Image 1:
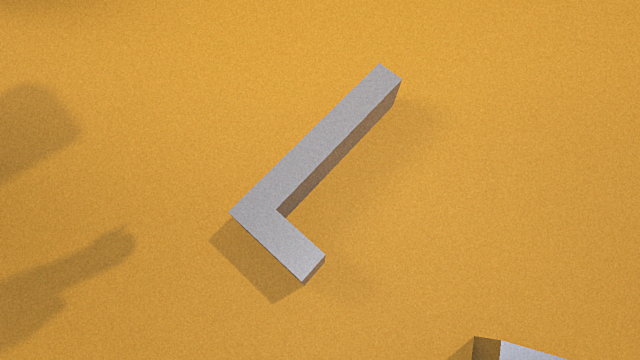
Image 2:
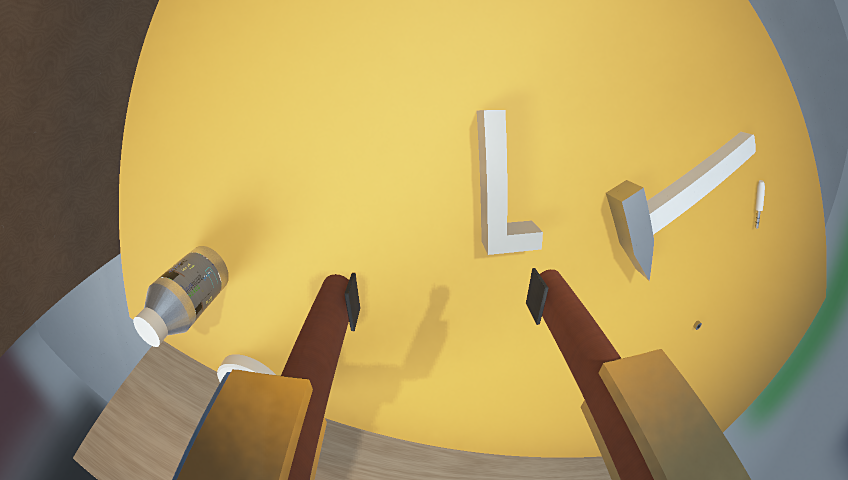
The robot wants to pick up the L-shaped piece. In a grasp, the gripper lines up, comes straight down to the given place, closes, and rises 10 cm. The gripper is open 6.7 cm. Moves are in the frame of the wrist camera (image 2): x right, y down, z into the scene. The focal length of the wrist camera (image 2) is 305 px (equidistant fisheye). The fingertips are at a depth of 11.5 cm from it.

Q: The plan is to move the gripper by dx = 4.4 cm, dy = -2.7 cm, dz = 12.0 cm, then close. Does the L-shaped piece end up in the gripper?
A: No

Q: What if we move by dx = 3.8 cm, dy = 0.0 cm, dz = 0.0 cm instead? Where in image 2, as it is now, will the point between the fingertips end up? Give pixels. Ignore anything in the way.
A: (539, 287)

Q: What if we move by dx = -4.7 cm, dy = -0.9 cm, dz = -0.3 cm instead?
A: (323, 266)

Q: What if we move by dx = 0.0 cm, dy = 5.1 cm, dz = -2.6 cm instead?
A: (447, 442)

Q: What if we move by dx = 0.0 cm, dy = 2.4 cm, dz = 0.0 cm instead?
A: (444, 348)
